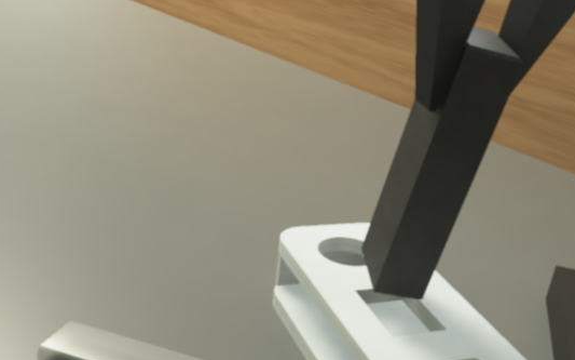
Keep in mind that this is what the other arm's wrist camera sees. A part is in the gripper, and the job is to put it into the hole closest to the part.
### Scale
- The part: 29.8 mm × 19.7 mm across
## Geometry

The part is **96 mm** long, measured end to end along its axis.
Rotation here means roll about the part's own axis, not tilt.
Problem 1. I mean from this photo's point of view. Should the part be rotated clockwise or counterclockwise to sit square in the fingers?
counterclockwise
